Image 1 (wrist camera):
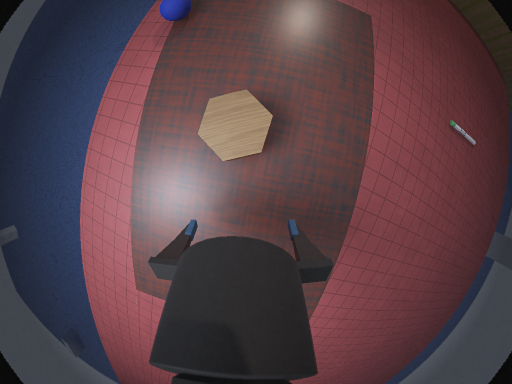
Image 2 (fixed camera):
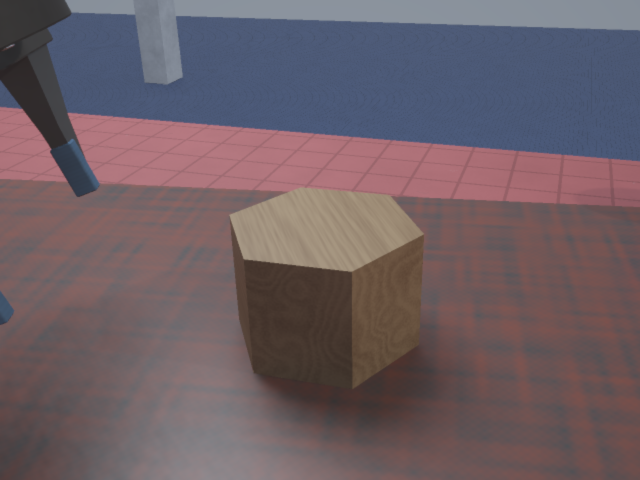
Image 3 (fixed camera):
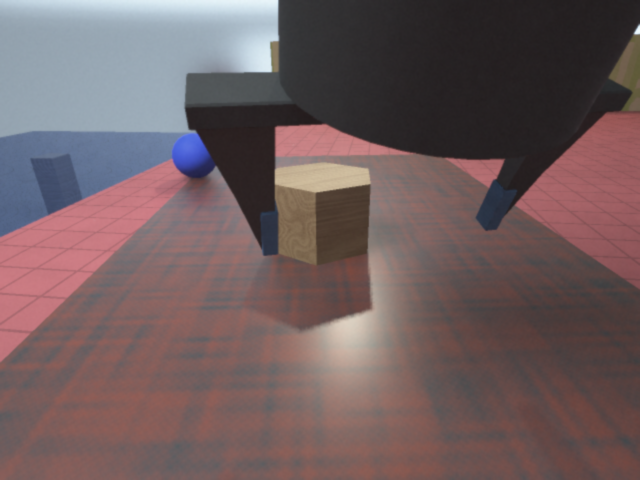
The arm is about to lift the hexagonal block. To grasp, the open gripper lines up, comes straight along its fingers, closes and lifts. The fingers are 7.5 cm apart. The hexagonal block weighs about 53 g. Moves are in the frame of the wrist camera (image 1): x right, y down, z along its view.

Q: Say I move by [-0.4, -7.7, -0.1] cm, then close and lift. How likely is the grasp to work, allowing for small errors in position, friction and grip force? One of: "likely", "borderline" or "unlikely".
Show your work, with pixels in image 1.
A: Open fingertips: [193, 131] and [282, 129]
Their height above the table: 2.5 cm
Way in: clear.
The fingers overlap it by 1.5 cm from their tips.
Width at the pads: 5.5 cm
Once gripped, the pads press on it about 10° from head-on.
Weight: about 53 g
Center of mass: [236, 128]
The pads can hold that.
Answer: likely
